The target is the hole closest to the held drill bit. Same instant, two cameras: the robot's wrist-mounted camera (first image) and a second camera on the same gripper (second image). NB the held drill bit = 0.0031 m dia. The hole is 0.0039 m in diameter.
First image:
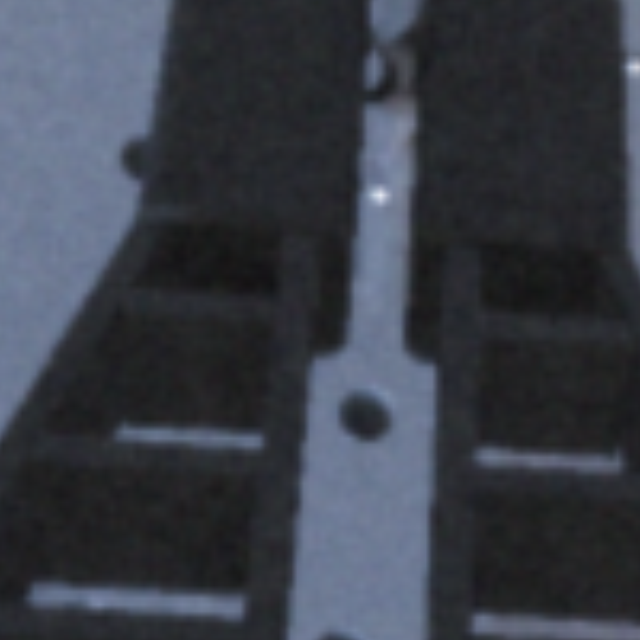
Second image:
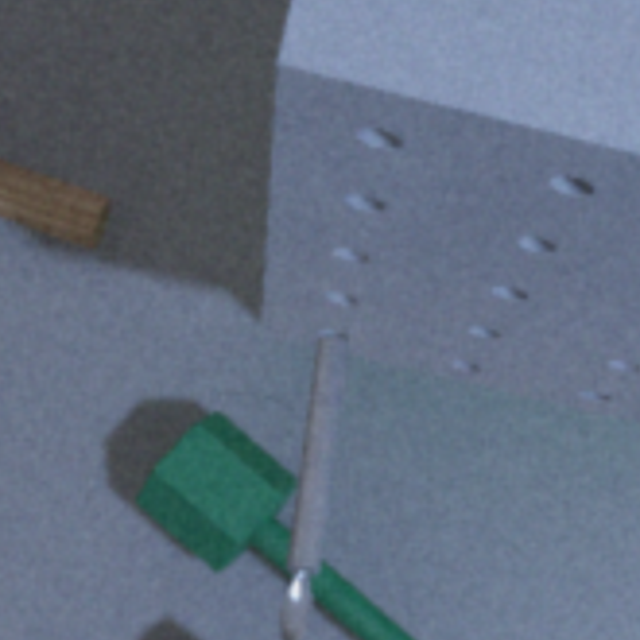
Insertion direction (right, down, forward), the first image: [-0.07, 0.40, 0.91]
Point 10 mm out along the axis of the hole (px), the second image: [343, 301]
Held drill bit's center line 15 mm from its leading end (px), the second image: [313, 486]
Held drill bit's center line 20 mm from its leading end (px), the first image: [391, 194]

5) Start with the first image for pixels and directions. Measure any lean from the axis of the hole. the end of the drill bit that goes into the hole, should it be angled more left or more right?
left

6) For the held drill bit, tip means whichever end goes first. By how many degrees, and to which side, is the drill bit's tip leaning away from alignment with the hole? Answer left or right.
3.6 degrees, right
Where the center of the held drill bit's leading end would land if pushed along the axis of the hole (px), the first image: [372, 371]

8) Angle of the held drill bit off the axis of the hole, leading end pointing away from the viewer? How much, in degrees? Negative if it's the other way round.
6.6

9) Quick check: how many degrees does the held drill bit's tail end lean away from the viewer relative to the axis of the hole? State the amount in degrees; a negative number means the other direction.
-6.6
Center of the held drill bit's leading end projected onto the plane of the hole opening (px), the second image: [361, 213]
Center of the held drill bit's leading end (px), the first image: [390, 297]
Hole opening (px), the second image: [364, 203]
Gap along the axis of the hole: 13.1 mm

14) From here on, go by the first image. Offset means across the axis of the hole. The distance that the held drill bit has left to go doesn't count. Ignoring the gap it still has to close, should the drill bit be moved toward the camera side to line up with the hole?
Yes

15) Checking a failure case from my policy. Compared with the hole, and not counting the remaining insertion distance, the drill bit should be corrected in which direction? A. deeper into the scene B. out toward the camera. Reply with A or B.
B
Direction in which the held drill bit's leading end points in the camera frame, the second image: [0.11, -0.97, 0.22]
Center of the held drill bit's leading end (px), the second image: [333, 339]
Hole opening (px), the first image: [366, 414]
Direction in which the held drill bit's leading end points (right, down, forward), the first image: [0.02, 0.31, 0.95]

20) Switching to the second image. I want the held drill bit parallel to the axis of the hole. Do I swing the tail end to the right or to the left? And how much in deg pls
Left, 4.5 degrees

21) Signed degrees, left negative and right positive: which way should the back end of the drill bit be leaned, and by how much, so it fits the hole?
-4.5°
